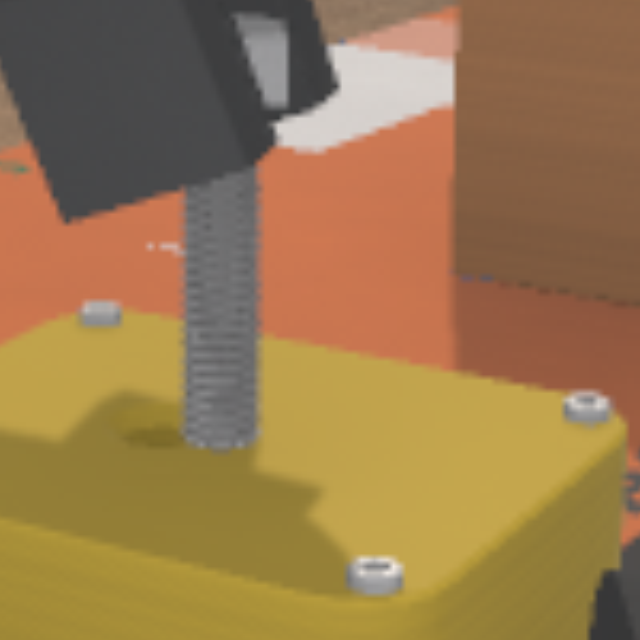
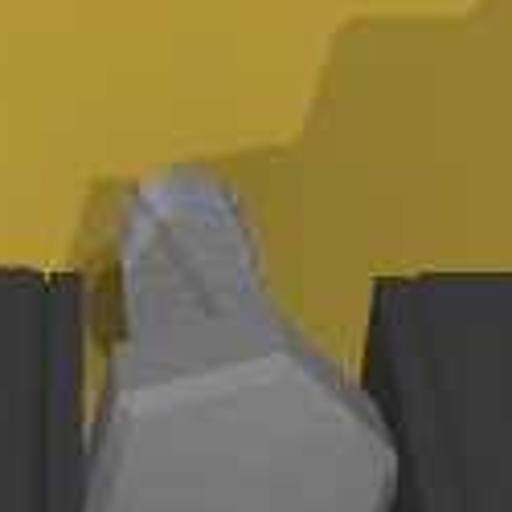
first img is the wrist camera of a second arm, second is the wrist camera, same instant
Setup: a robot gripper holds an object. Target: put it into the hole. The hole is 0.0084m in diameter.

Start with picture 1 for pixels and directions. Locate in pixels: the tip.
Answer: (221, 436)

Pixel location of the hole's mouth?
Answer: (162, 425)

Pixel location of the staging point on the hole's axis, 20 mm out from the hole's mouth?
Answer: (161, 236)

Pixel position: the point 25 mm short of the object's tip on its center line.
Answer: (221, 196)

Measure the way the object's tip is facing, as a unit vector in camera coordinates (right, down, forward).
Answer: [0.00, 0.95, 0.31]

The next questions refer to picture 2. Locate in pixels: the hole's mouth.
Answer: (150, 322)

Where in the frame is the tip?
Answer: (180, 224)

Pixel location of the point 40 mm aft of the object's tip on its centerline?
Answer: (235, 492)

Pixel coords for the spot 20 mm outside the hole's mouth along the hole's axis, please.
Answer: (167, 447)

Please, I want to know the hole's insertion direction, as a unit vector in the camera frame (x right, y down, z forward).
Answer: [0.01, -0.29, 0.96]

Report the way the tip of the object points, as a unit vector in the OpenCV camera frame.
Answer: [0.01, -0.29, 0.96]

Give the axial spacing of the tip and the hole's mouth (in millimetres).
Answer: 0.1 mm

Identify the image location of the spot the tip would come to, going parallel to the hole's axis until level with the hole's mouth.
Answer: (180, 223)

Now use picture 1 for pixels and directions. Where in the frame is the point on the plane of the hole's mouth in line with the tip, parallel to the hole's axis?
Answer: (221, 438)

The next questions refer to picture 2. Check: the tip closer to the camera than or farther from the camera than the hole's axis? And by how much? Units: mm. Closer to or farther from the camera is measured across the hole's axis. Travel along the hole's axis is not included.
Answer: closer, 6.3 mm

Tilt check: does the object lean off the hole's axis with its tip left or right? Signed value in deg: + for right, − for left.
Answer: 0
